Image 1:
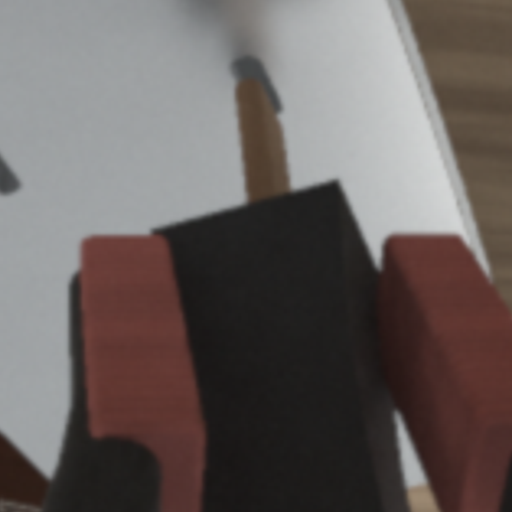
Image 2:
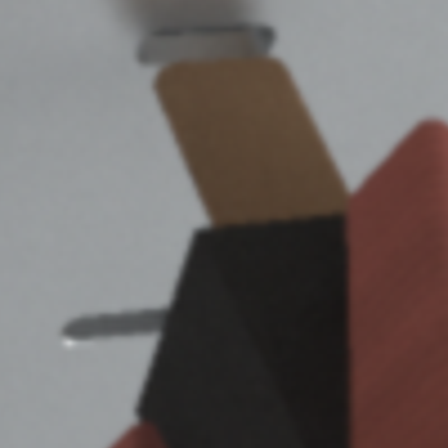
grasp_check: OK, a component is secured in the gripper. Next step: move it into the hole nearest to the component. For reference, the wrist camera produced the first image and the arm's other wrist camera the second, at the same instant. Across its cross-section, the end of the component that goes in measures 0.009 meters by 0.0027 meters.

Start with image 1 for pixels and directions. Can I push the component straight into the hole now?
Yes. It's lined up and straight, so guide it straight in.
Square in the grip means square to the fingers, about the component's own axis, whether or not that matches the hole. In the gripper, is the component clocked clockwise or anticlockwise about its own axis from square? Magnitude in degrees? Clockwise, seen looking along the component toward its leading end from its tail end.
Anticlockwise, 25°
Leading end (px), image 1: (258, 108)
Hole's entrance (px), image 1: (256, 89)
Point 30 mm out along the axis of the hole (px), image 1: (288, 355)
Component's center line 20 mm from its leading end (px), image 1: (279, 280)
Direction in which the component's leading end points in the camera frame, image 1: [0.02, -0.79, 0.61]
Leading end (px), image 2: (219, 73)
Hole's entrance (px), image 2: (207, 45)
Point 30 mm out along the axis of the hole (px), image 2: (387, 429)
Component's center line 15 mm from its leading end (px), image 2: (303, 255)
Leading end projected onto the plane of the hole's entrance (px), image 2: (206, 46)
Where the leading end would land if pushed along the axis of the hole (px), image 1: (256, 88)
